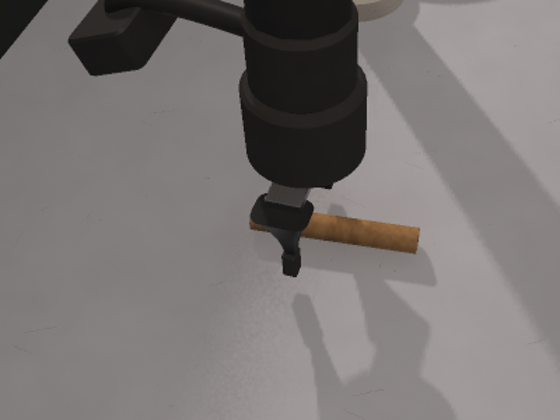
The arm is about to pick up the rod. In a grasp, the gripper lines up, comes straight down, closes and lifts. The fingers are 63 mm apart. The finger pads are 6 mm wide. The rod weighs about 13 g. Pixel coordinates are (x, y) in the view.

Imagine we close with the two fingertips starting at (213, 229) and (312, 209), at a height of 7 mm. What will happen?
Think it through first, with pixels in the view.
Way in: clear.
The fingers overlap it by 10 mm from their tips.
They meet a corner or a slope.
That's too steep for friction to hold.
Answer: It slips out as the fingers close.
